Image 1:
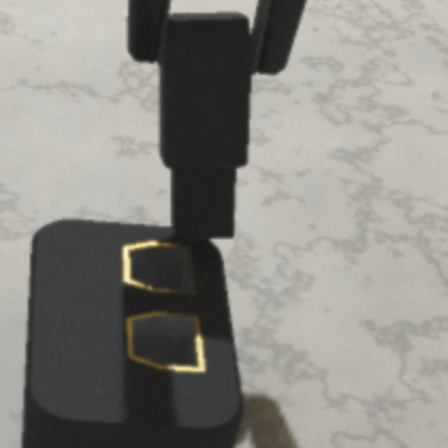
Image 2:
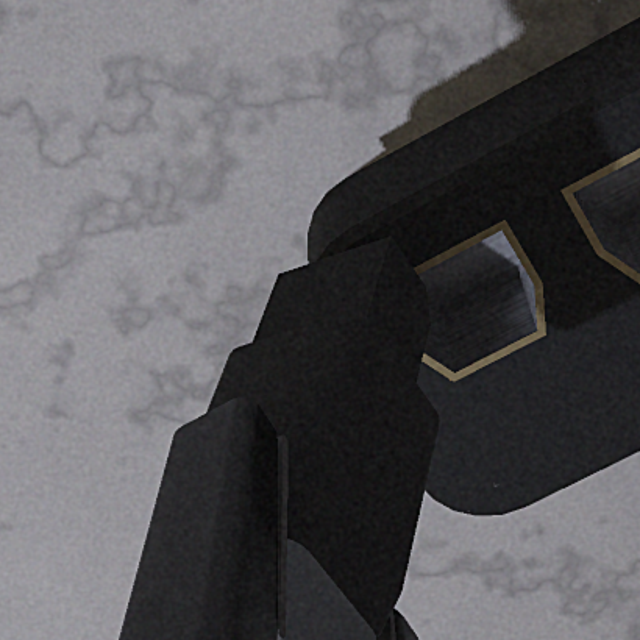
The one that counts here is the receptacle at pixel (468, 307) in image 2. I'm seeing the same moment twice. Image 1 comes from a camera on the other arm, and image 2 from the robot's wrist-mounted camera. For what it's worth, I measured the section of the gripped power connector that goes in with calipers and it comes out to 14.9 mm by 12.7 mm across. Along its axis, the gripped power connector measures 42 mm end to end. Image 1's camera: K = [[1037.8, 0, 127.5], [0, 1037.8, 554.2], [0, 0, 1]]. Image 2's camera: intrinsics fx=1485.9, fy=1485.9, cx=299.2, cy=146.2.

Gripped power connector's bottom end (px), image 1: (201, 230)
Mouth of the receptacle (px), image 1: (158, 266)
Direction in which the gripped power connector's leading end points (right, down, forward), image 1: [0.02, 0.85, 0.52]
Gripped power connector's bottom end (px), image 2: (363, 294)
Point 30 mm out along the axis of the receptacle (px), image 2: (502, 447)
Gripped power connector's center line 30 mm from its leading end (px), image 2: (299, 500)
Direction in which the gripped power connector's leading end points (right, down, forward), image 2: [0.24, -0.58, 0.78]
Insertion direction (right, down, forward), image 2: [0.00, -0.35, 0.94]
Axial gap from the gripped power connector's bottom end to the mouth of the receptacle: 4.0 mm
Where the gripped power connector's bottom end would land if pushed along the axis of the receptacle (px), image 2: (361, 279)
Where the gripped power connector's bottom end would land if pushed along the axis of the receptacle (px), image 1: (198, 246)

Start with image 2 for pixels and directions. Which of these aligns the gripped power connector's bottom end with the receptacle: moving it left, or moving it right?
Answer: Right

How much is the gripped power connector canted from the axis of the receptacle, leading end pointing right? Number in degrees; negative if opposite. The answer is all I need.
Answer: +16

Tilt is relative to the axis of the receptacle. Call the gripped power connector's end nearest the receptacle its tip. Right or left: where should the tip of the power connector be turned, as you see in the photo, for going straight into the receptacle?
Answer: left

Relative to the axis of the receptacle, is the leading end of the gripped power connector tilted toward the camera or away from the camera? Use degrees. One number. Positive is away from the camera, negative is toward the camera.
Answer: -14

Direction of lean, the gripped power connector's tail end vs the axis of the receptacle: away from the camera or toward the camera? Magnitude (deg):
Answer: Away, 14°

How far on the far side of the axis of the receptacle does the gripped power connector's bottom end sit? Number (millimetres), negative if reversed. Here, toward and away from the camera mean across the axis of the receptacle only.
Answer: -5.7

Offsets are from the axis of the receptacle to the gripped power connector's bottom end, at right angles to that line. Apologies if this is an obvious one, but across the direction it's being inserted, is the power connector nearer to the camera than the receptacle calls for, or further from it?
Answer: nearer
